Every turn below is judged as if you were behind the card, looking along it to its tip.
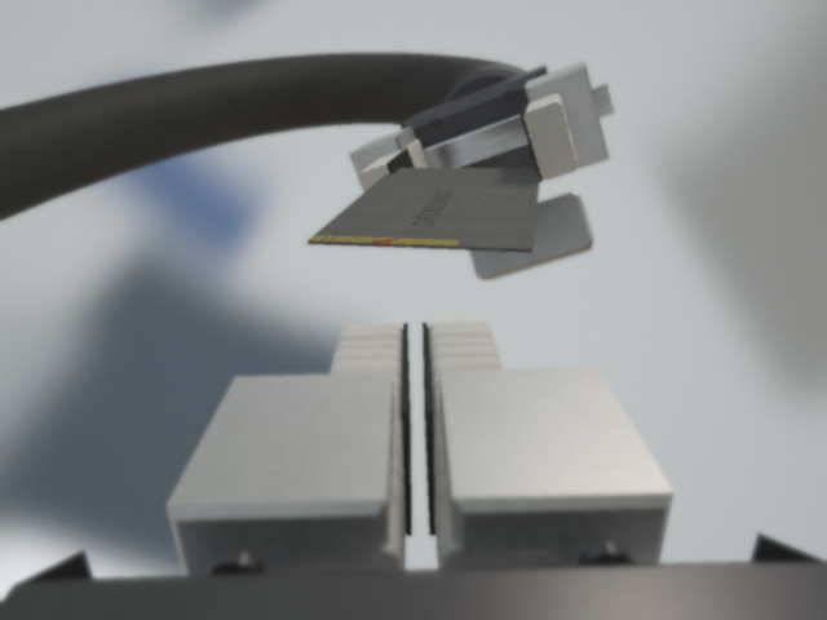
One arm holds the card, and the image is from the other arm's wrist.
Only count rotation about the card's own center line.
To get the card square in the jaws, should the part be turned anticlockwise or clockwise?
clockwise
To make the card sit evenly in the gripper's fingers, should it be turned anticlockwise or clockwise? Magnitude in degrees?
19° clockwise
